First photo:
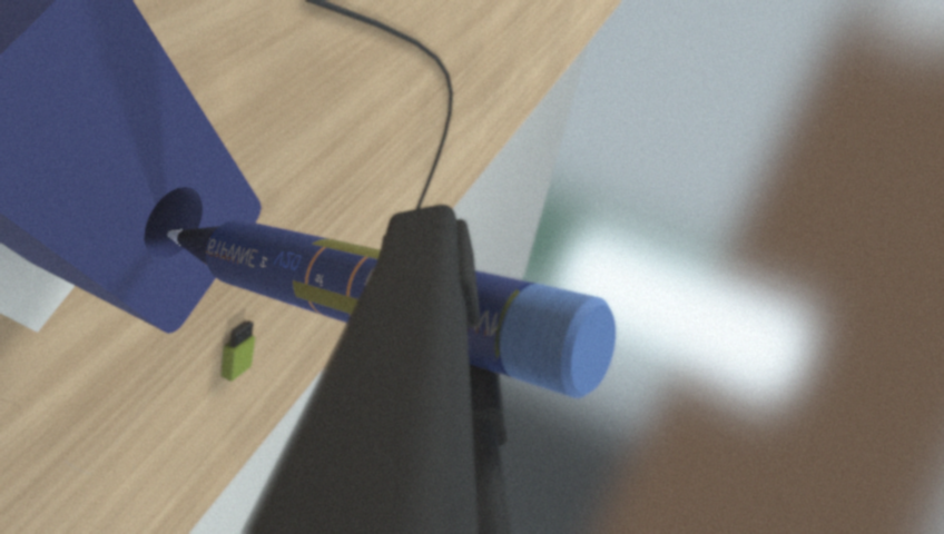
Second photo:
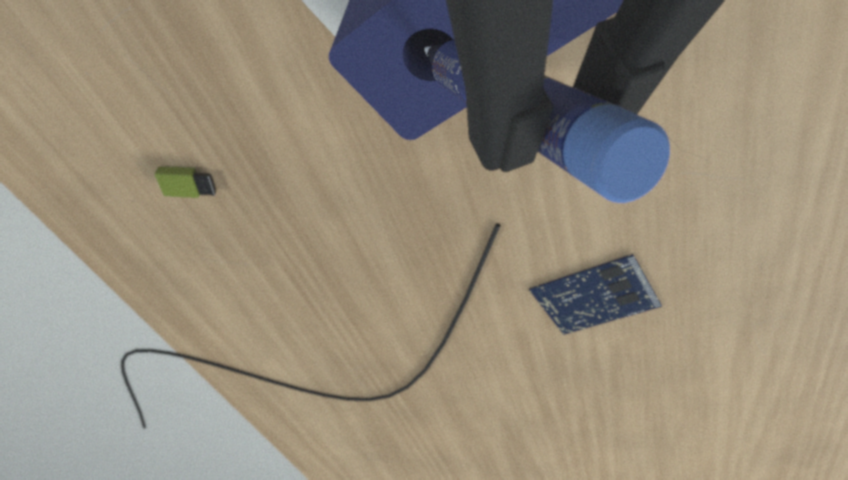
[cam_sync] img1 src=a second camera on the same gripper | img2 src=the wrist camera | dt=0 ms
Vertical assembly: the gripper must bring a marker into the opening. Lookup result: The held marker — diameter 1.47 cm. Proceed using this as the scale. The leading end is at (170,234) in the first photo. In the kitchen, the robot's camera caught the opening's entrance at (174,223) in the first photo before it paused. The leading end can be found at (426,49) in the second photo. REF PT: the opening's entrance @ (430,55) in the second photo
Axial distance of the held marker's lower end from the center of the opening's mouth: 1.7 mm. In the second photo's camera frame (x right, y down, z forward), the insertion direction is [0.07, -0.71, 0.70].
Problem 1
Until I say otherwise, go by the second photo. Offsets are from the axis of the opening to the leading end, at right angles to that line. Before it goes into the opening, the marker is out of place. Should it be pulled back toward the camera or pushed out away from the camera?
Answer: Pushed out
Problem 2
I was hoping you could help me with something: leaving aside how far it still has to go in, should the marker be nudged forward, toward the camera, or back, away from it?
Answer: back
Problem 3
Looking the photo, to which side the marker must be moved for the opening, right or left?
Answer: Right
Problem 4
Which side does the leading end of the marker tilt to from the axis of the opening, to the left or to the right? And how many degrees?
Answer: left, 18°
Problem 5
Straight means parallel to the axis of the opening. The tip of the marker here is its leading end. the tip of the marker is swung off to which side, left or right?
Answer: left
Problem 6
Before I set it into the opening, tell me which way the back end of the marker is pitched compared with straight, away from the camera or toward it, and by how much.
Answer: Toward the camera by 21°
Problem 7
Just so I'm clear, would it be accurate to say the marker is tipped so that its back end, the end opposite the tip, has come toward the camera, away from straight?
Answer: Yes
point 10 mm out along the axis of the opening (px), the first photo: (206,238)
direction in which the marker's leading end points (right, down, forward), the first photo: [-0.78, -0.17, 0.61]
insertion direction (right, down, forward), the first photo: [-0.90, -0.39, 0.21]
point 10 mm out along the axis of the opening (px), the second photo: (428,70)
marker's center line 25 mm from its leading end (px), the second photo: (450,62)
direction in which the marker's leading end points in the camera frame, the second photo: [-0.29, -0.44, 0.85]
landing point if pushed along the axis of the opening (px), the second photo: (427,47)
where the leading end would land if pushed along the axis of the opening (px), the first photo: (165,231)
